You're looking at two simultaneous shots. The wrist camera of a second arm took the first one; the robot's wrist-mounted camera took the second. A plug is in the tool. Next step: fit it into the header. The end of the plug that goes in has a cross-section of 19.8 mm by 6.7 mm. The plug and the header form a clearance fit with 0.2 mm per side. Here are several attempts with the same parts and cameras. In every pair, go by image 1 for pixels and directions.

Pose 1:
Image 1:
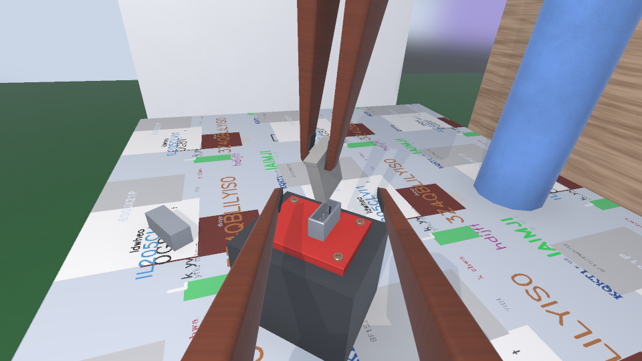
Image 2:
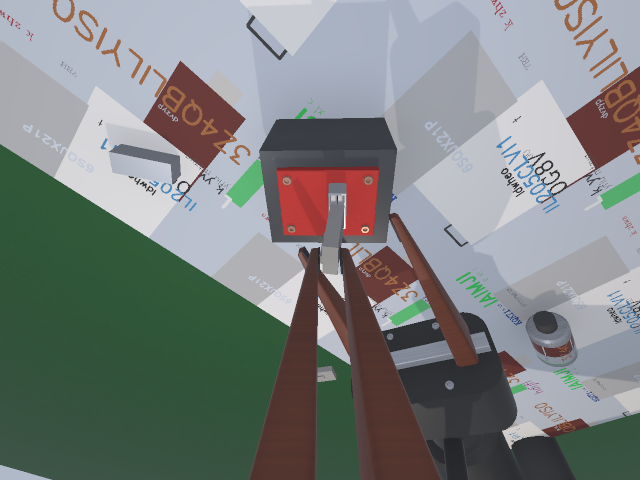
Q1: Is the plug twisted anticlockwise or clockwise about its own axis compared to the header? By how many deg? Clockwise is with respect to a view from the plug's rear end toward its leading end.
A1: clockwise, 1°

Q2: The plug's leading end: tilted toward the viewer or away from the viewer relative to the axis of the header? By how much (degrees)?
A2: away, 11°

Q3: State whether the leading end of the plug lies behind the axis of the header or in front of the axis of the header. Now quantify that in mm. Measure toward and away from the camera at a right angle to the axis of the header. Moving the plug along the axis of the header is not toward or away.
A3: behind, 3.1 mm

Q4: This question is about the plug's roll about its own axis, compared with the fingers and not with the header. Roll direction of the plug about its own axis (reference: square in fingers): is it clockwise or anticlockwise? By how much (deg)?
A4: anticlockwise, 2°

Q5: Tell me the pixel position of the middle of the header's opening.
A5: x=325, y=209

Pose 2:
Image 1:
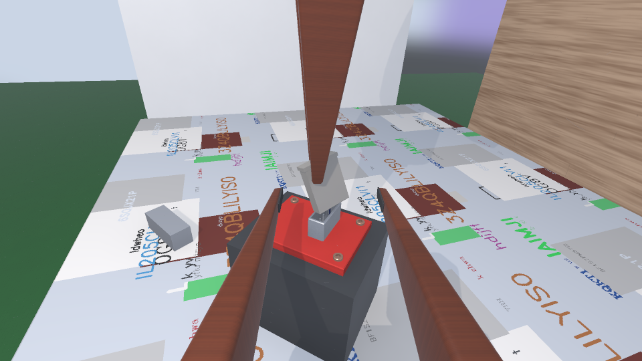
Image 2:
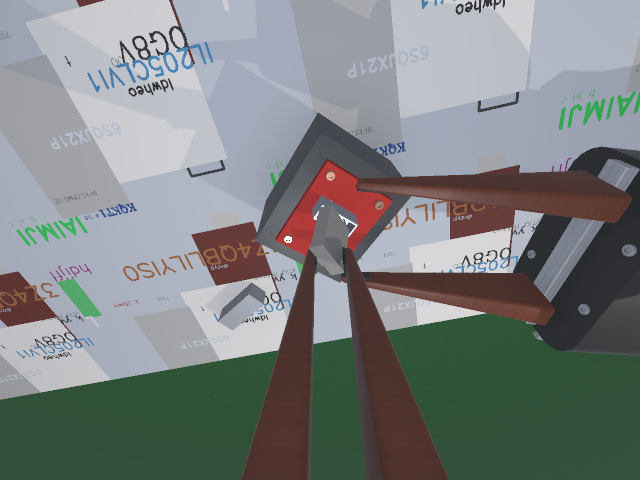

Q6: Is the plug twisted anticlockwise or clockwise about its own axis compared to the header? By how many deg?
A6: clockwise, 29°

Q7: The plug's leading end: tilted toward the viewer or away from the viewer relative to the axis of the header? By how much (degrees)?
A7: toward, 8°

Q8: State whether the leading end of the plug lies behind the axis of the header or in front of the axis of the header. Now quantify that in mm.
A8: behind, 1.3 mm

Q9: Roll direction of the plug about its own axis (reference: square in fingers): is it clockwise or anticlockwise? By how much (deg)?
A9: anticlockwise, 29°

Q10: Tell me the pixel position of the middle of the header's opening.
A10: x=325, y=209

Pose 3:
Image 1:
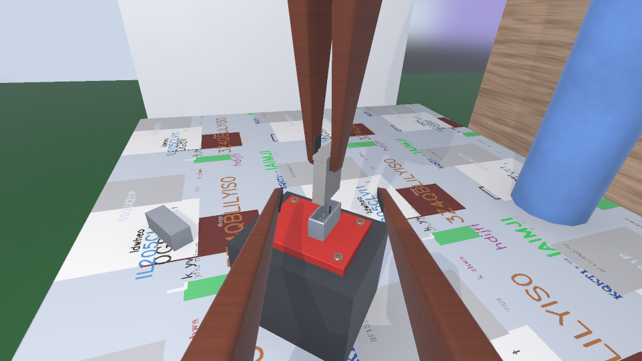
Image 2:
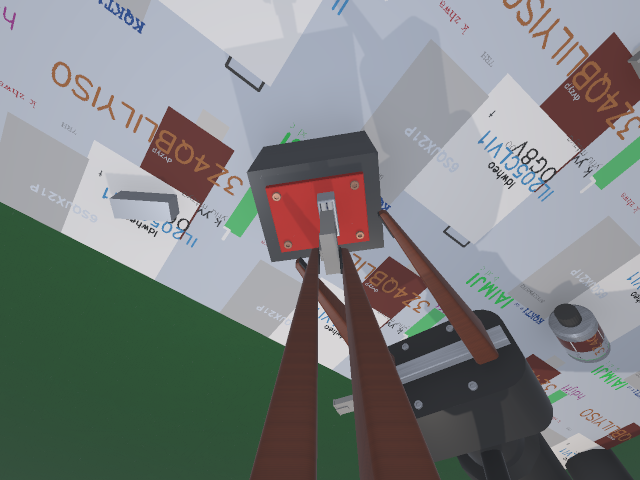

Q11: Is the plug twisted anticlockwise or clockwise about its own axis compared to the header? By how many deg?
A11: 0°

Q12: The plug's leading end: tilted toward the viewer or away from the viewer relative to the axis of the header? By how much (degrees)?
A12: 0°

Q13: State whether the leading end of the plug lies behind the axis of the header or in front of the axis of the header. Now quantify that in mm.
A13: 0.0 mm

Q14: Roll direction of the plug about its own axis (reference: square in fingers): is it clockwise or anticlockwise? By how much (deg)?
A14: anticlockwise, 9°

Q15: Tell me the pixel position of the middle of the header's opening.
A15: x=325, y=209

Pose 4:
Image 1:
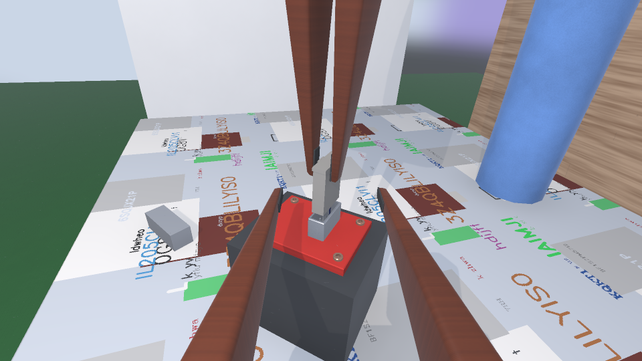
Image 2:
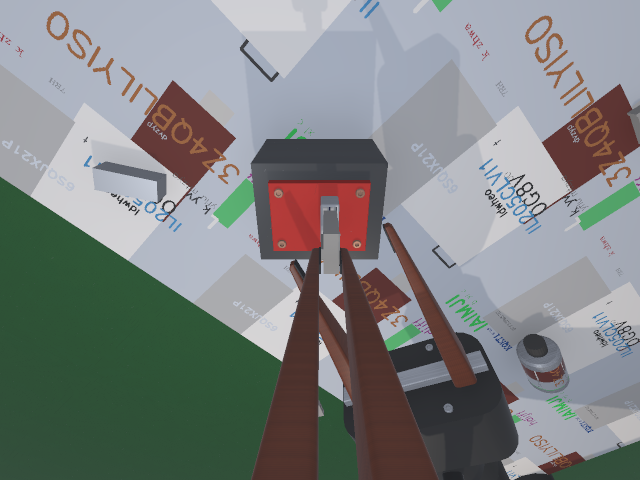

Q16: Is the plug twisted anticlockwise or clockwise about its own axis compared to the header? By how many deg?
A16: 0°

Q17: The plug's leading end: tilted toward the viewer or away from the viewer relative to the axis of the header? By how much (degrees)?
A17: 0°

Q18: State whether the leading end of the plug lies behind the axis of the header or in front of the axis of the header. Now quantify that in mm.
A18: 0.0 mm

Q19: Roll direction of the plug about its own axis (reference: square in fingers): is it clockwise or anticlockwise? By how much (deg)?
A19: 0°

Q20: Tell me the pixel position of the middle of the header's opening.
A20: x=325, y=209

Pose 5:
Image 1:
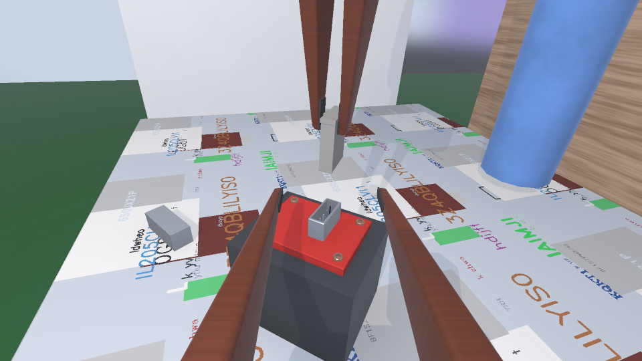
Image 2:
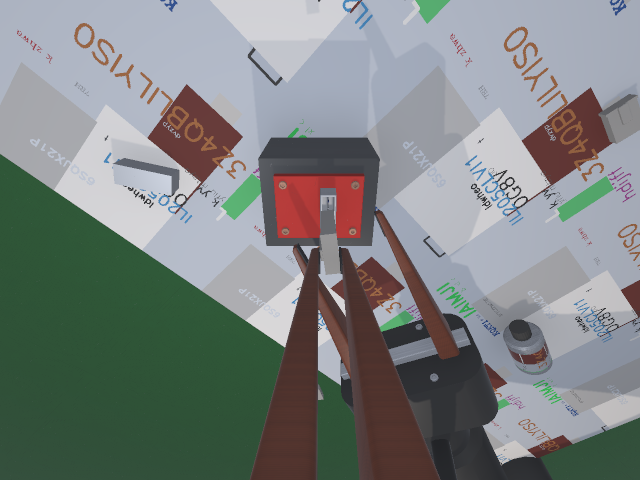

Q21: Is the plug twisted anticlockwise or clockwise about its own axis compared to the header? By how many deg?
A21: anticlockwise, 7°

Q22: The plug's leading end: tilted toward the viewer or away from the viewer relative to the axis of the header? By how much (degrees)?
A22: 0°

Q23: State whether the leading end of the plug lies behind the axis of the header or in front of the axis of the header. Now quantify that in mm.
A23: behind, 3.6 mm

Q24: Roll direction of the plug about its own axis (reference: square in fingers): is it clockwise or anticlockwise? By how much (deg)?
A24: anticlockwise, 7°

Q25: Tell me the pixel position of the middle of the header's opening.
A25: x=325, y=209
